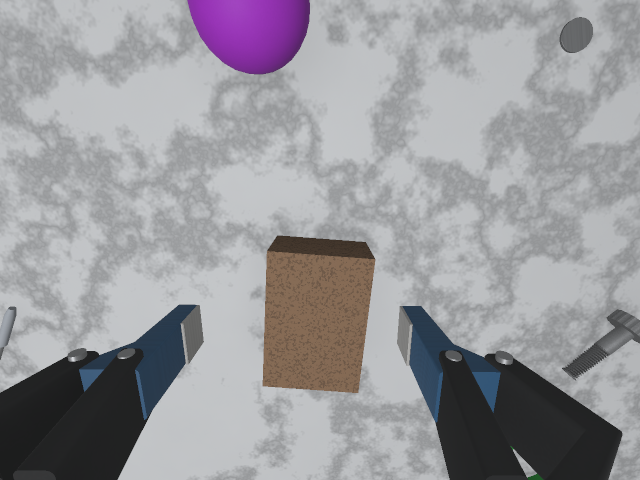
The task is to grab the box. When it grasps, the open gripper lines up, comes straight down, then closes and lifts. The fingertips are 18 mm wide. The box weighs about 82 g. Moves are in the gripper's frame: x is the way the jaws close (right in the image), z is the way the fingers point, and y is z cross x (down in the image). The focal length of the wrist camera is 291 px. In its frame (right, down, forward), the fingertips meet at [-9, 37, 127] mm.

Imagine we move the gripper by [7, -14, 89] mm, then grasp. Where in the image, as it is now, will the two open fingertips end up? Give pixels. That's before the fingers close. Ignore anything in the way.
[258, 242] and [377, 242]

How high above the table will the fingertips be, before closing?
22 mm

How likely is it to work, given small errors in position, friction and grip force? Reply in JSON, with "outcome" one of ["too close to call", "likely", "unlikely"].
{"outcome": "likely"}

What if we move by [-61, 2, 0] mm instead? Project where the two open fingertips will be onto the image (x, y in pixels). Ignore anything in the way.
[64, 326] and [258, 327]

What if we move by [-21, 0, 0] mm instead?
[154, 323] and [350, 324]
